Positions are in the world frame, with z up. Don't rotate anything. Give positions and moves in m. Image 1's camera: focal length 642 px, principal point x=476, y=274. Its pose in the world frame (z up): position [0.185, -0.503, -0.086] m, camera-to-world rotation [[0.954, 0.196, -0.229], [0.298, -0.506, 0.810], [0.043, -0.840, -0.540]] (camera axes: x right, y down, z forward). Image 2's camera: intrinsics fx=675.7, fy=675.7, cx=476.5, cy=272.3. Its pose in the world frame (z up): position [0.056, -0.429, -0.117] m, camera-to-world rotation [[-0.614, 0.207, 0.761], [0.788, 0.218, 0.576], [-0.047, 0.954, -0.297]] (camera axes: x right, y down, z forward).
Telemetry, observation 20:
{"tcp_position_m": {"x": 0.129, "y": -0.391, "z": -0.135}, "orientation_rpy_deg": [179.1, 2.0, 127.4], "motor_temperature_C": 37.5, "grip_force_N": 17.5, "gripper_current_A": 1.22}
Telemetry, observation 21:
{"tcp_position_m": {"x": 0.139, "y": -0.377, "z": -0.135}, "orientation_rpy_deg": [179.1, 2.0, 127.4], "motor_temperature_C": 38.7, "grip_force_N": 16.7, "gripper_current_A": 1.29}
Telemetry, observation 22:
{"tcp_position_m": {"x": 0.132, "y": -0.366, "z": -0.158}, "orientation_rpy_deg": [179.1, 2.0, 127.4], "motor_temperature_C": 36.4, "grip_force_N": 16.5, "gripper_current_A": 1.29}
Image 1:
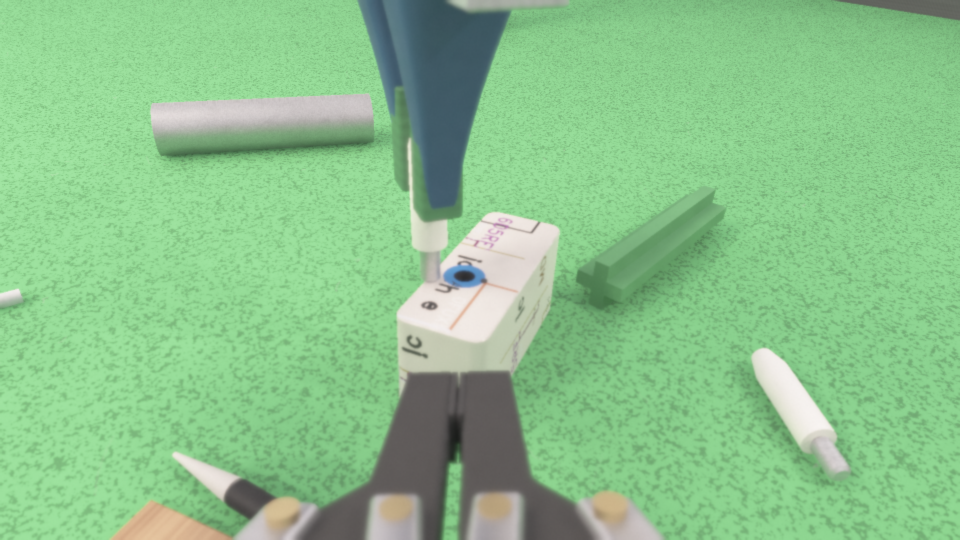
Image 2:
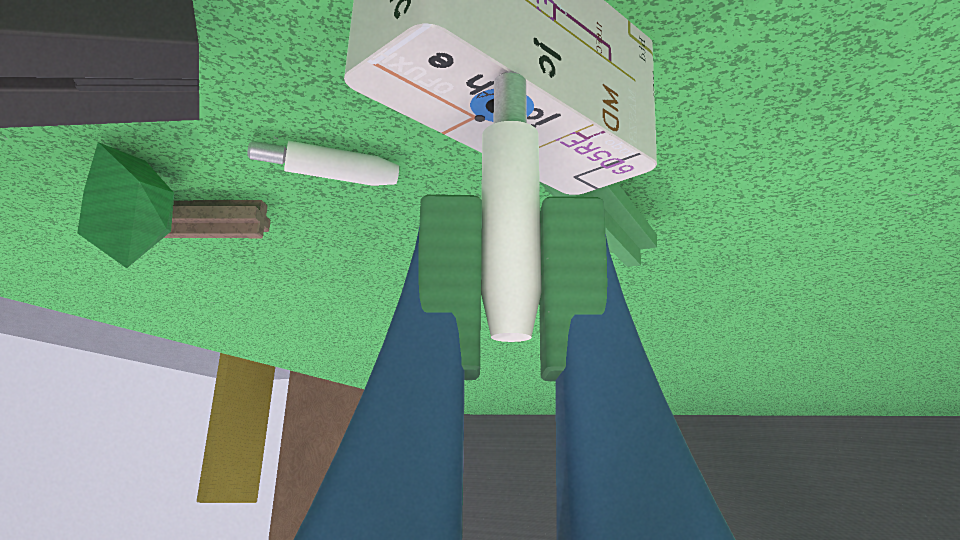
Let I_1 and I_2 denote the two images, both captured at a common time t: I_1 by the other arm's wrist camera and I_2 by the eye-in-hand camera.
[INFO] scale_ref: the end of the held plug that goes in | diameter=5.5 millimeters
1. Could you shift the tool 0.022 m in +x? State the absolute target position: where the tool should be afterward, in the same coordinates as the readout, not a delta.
{"x": 0.154, "y": -0.366, "z": -0.158}
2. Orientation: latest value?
[179.1, 2.0, 127.4]
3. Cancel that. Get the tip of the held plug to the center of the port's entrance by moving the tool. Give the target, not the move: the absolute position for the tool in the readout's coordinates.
{"x": 0.140, "y": -0.361, "z": -0.158}
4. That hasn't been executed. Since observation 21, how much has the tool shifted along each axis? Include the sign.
{"x": -0.007, "y": 0.011, "z": -0.023}
